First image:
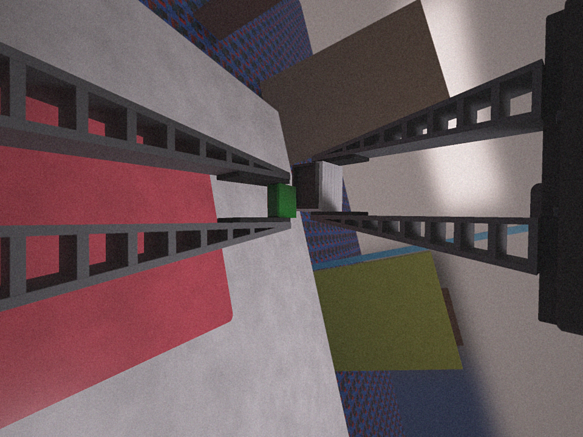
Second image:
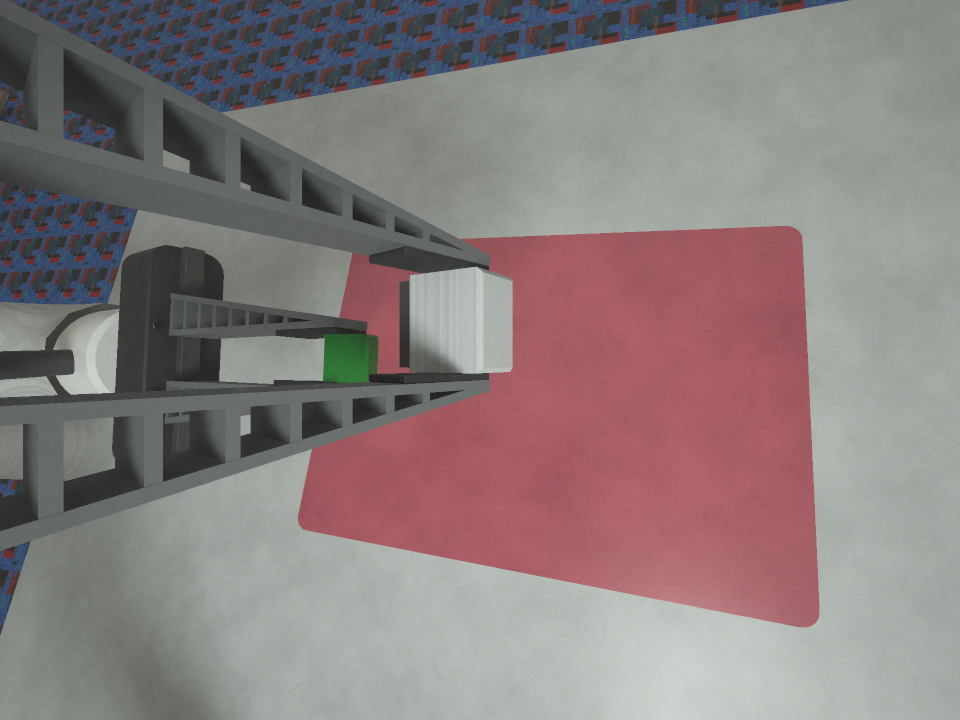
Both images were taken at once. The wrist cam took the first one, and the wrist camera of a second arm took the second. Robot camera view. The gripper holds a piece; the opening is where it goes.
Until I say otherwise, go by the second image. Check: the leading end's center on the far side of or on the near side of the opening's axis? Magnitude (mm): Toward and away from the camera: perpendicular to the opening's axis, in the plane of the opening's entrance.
near side, 5 mm
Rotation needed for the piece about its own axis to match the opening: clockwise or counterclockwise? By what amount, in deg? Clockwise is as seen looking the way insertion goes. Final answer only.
clockwise, 2°
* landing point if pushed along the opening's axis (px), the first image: (308, 204)
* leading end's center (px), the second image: (373, 359)
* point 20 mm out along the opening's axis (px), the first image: (283, 183)
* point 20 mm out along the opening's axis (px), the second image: (377, 328)
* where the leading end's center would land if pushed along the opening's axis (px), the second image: (409, 359)
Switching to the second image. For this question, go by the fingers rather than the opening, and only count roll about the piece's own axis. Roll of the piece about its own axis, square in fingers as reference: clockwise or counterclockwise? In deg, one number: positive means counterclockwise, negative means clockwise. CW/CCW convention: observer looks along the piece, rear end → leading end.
0
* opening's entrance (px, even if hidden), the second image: (417, 326)
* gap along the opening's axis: 18 mm
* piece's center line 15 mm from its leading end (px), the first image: (278, 201)
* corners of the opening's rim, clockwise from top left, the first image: (294, 167), (313, 165), (312, 205), (293, 206)
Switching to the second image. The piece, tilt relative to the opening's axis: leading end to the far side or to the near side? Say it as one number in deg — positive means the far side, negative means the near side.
10
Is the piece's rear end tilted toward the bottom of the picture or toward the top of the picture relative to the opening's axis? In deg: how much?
up, 1°
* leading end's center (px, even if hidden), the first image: (291, 202)
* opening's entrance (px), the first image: (303, 186)
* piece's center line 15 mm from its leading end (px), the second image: (341, 358)
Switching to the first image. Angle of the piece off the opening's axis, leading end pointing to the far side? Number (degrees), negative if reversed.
10
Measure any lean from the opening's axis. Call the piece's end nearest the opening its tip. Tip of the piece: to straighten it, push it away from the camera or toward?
Toward
